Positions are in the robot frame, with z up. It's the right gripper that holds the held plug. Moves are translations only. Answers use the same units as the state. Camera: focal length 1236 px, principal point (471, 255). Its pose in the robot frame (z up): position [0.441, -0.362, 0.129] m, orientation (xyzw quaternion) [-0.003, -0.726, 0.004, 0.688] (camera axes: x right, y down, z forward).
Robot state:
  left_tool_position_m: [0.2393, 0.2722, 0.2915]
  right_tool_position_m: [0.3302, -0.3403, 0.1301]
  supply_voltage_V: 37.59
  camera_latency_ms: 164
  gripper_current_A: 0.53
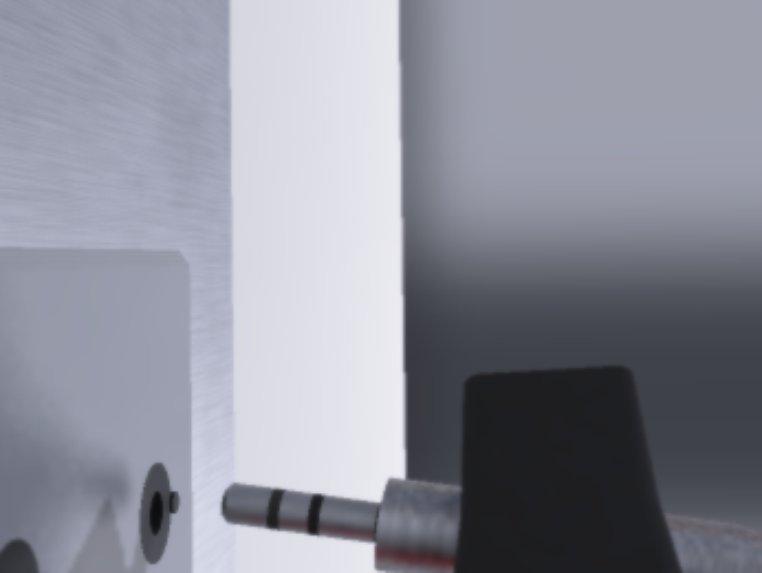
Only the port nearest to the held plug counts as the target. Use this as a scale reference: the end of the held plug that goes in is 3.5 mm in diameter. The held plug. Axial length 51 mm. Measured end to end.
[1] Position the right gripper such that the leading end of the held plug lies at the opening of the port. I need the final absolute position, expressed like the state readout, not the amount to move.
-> [0.3295, -0.3392, 0.1238]

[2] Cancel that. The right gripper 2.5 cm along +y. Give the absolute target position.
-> [0.3302, -0.3153, 0.1301]
